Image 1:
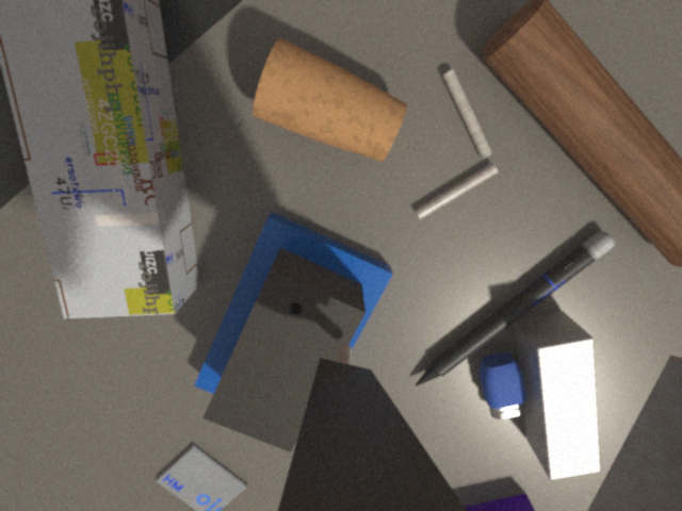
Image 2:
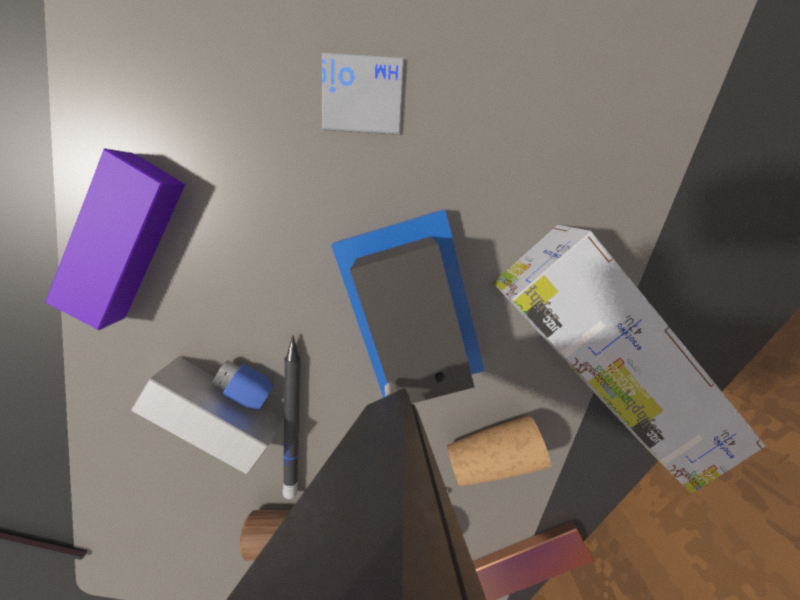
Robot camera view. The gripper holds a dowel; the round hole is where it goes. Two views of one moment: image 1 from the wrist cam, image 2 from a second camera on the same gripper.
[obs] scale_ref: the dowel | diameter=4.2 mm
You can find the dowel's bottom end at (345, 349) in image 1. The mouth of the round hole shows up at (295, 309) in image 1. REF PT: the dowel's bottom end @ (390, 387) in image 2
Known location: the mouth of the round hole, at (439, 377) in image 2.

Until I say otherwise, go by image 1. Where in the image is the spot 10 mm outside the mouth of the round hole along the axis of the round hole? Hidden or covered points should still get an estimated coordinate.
(292, 322)
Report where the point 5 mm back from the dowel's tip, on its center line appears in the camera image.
(344, 357)
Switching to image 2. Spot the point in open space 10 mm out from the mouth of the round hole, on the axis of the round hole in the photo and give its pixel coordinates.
(442, 389)
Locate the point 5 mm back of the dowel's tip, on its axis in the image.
(390, 393)
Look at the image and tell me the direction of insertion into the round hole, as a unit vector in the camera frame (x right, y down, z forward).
[0.00, -0.29, 0.96]
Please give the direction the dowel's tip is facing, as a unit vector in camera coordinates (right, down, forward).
[-0.04, -0.24, 0.97]
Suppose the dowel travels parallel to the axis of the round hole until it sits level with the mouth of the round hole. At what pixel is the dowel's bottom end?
(390, 381)
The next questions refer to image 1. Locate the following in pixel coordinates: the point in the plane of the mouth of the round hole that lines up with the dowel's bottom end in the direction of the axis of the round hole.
(345, 342)
